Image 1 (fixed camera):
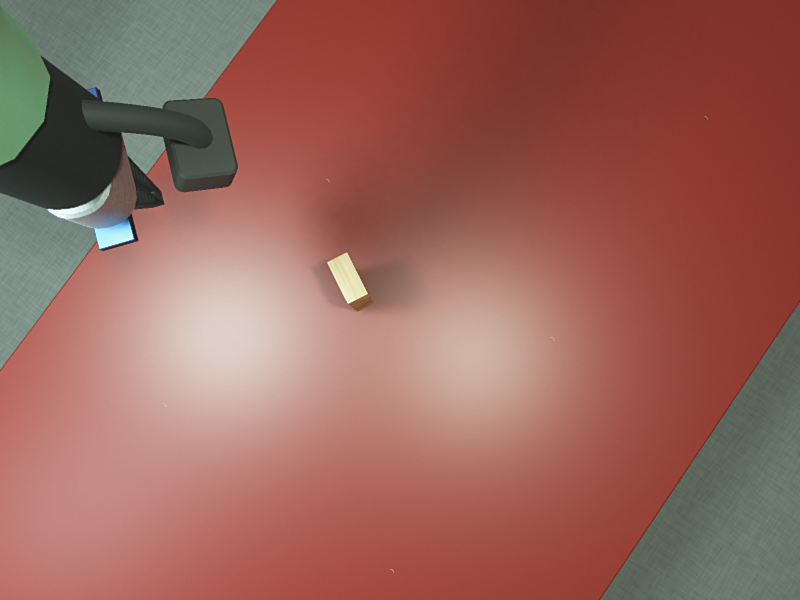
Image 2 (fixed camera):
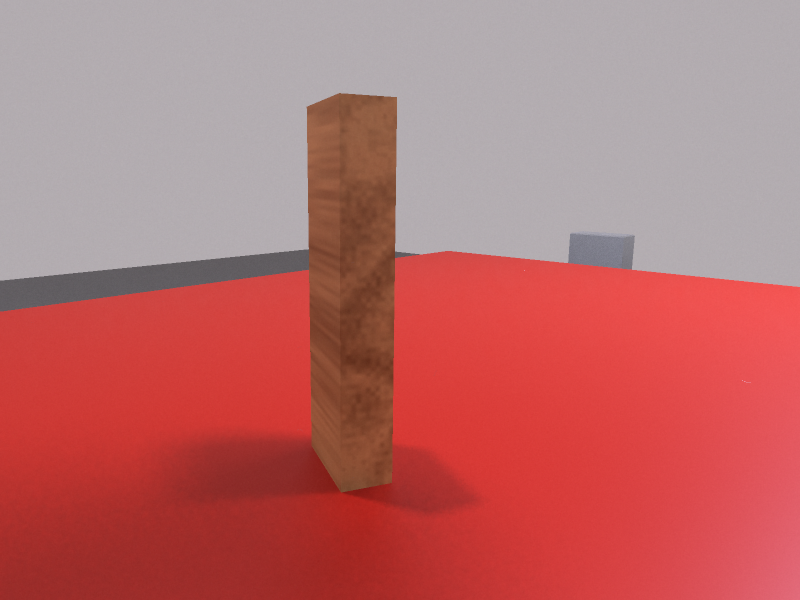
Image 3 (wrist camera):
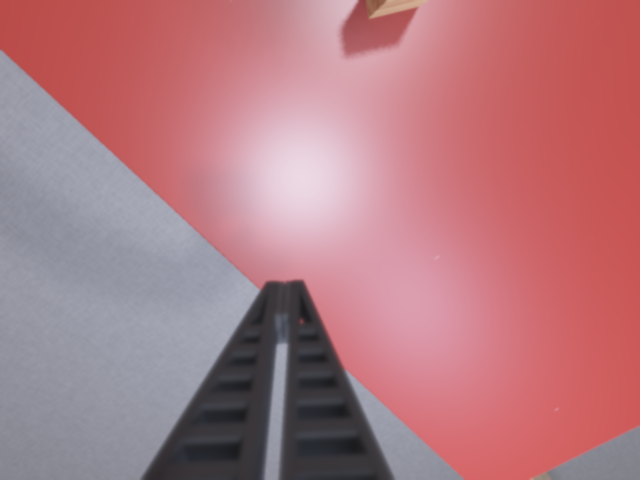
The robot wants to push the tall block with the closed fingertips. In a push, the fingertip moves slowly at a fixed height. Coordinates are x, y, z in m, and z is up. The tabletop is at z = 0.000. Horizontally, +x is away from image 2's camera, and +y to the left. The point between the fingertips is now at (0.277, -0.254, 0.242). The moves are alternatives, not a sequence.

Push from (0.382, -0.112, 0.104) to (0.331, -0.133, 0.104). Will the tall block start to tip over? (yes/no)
yes

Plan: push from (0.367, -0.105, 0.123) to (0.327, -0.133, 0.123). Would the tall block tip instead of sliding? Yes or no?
Yes
